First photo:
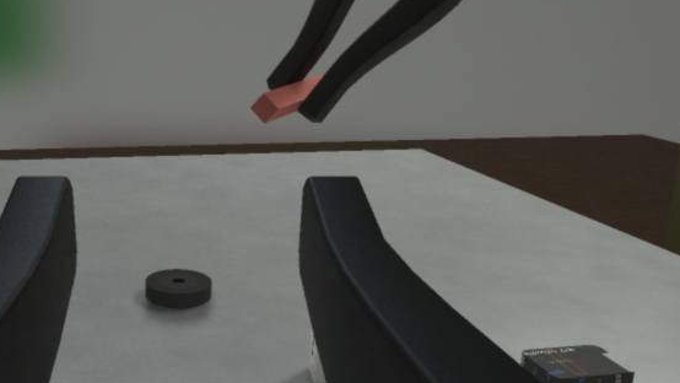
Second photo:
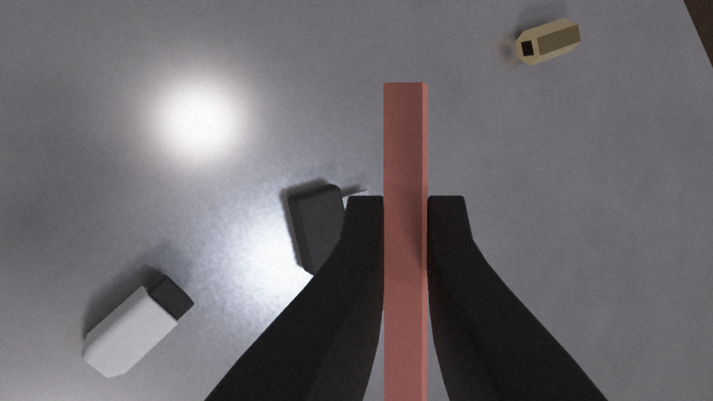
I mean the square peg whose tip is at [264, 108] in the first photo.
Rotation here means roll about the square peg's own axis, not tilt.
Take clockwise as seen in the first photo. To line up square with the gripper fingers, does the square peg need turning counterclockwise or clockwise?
Counterclockwise

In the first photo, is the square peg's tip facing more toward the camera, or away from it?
Toward
